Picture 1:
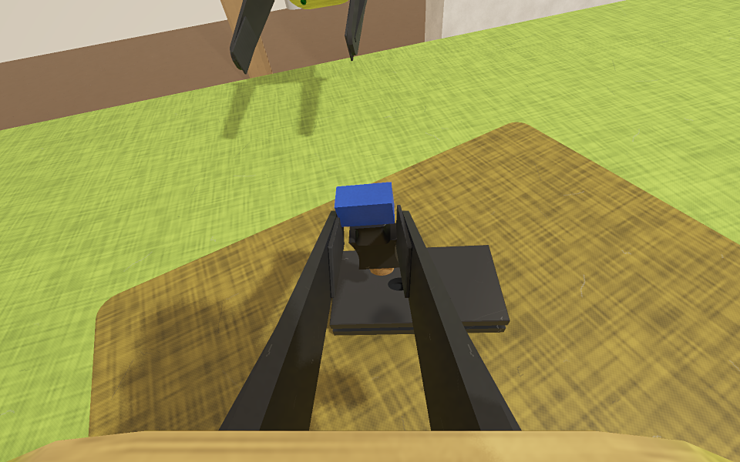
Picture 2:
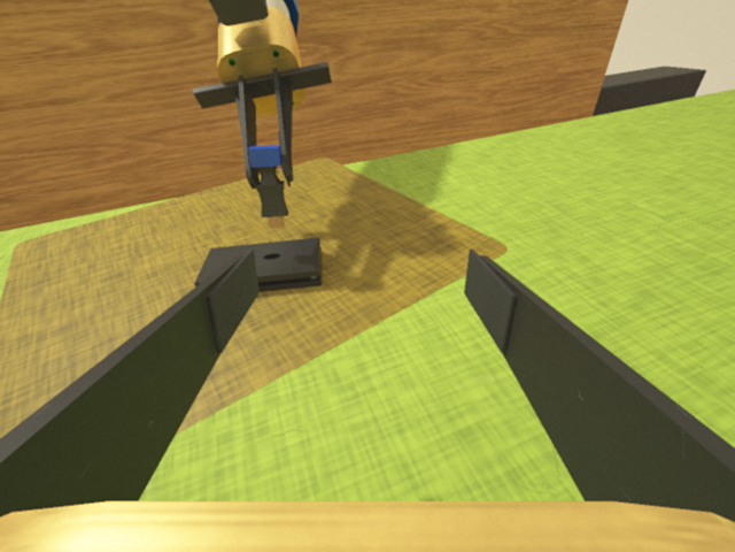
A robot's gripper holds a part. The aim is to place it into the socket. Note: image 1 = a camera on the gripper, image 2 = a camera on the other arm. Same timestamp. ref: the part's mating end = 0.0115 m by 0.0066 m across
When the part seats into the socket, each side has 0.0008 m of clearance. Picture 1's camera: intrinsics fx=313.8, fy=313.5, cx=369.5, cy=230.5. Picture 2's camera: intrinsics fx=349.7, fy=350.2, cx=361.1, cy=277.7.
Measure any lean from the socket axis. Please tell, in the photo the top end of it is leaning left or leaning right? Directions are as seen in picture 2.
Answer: right
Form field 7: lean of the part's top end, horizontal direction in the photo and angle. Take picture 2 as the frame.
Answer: Right, 4°
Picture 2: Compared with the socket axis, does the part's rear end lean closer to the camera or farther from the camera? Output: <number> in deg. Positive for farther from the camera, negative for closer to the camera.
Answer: 5
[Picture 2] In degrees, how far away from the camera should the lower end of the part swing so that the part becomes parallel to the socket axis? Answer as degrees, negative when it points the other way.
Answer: 5
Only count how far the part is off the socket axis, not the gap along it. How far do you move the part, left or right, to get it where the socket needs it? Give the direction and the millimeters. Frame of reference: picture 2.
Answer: 9.1 mm left
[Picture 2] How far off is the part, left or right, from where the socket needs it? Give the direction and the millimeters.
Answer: 9.1 mm right
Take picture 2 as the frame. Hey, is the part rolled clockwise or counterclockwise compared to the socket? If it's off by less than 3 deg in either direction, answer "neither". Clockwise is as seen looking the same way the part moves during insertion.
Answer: neither
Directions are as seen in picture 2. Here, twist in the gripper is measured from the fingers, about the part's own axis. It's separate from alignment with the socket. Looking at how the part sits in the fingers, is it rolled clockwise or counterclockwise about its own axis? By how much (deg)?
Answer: Clockwise, 1 deg
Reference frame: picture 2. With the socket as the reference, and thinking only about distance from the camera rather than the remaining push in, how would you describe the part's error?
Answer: Further from the camera than the target
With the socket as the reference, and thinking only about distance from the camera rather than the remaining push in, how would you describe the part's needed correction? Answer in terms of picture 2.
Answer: Closer to the camera
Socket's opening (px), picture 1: (399, 284)
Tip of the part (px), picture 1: (382, 269)
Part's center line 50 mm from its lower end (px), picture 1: (365, 205)
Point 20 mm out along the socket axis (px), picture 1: (398, 263)
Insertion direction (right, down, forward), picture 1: [0.10, 0.64, 0.76]
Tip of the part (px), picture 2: (277, 226)
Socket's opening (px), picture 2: (271, 256)
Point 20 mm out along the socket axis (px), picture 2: (265, 233)
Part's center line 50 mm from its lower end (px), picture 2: (265, 156)
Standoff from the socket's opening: 22.5 mm
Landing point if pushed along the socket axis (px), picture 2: (283, 252)
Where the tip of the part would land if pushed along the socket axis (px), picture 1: (384, 292)
